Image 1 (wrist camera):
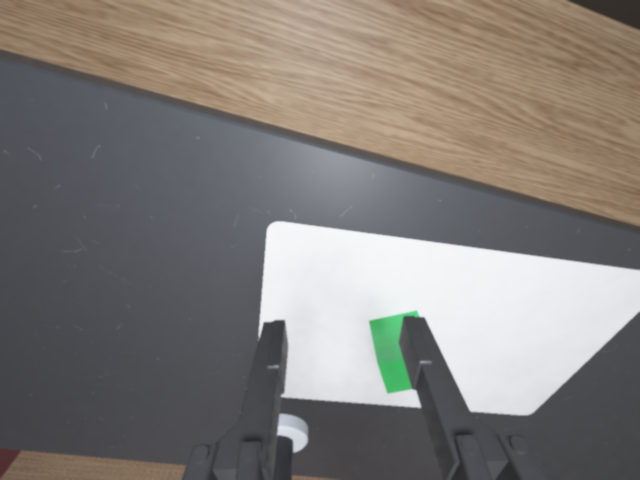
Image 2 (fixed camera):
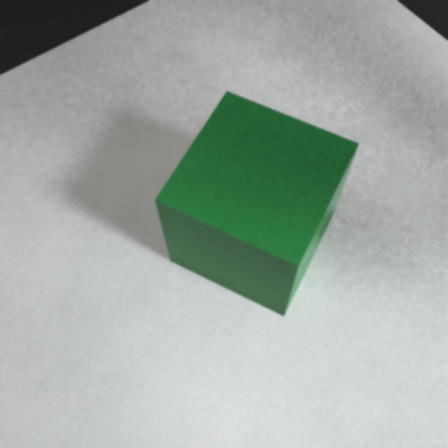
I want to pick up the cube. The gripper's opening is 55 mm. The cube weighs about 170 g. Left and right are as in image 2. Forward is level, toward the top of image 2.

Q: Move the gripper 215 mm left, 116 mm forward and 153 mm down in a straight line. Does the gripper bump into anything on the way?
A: Yes
